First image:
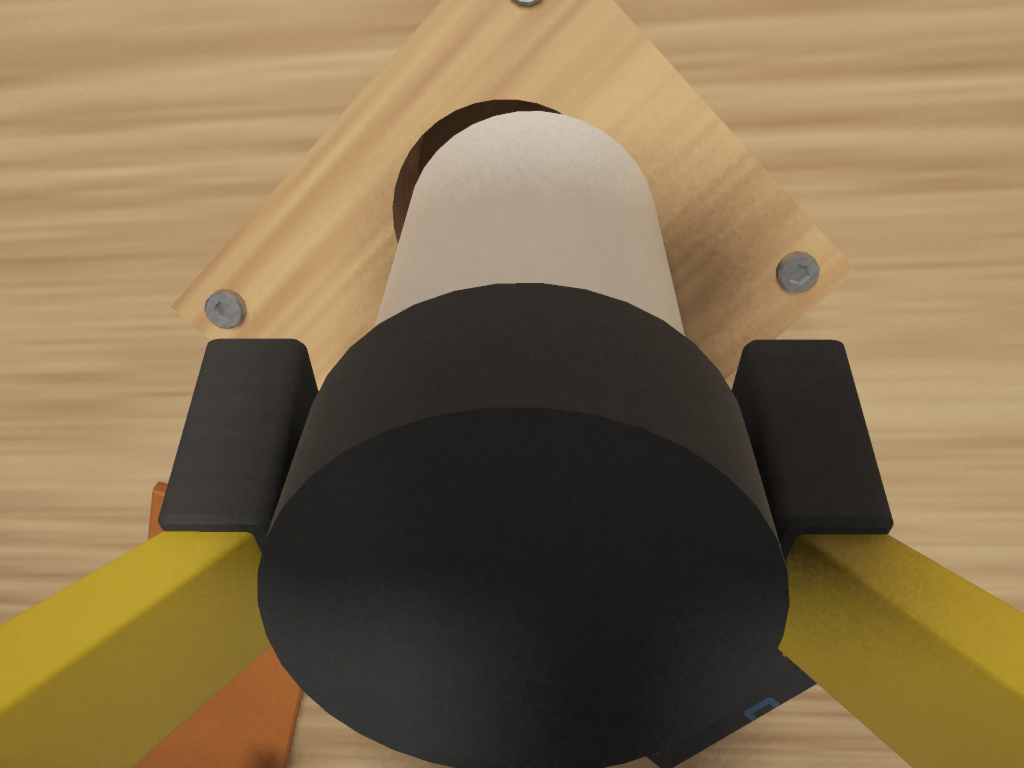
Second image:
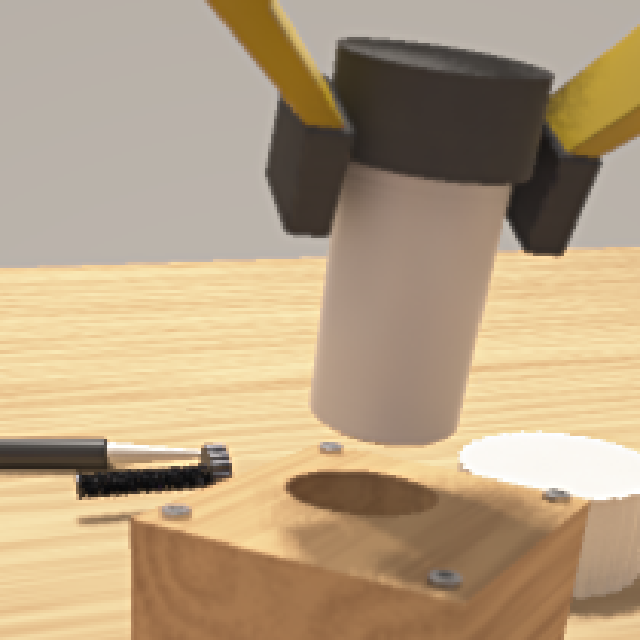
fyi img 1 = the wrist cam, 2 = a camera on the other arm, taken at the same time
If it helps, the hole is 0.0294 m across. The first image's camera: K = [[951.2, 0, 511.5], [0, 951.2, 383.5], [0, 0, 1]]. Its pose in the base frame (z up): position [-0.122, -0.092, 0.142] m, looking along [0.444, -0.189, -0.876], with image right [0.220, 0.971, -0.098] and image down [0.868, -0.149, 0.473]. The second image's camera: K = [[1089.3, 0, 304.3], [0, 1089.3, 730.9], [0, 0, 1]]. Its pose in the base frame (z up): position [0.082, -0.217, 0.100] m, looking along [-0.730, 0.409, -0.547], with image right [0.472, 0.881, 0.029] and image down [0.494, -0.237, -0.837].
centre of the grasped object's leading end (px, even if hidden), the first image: [531, 229]
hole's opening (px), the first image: [506, 217]
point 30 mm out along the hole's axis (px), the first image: [493, 295]
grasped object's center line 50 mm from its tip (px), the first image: [523, 533]
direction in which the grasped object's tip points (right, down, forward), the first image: [0.03, -0.57, 0.82]
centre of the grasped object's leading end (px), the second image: [382, 418]
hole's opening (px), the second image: [361, 491]
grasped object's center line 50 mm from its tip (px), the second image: [435, 116]
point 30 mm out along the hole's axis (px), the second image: [378, 325]
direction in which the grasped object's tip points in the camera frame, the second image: [-0.12, 0.78, 0.61]
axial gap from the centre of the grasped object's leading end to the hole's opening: 13 mm
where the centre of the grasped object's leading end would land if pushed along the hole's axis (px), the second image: [375, 488]
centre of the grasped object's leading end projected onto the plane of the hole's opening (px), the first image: [533, 200]

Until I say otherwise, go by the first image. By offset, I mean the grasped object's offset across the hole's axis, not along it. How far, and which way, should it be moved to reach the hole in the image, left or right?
3 mm left

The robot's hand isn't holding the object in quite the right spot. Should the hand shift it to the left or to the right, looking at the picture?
It should shift it to the left.

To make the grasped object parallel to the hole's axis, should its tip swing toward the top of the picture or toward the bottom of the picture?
down

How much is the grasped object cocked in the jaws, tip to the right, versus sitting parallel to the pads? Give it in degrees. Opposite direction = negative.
1

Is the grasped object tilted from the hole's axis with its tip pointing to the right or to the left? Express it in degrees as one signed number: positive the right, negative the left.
-1

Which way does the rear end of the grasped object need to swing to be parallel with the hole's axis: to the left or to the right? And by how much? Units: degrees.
left, 1°

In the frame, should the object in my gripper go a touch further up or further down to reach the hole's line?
down

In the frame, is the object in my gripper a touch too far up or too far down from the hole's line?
up

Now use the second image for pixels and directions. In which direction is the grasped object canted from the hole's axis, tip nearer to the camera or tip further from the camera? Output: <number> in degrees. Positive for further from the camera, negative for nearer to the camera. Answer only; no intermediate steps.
9

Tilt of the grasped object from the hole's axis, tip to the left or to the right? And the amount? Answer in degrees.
left, 4°

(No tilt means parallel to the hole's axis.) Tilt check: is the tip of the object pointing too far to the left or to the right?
left
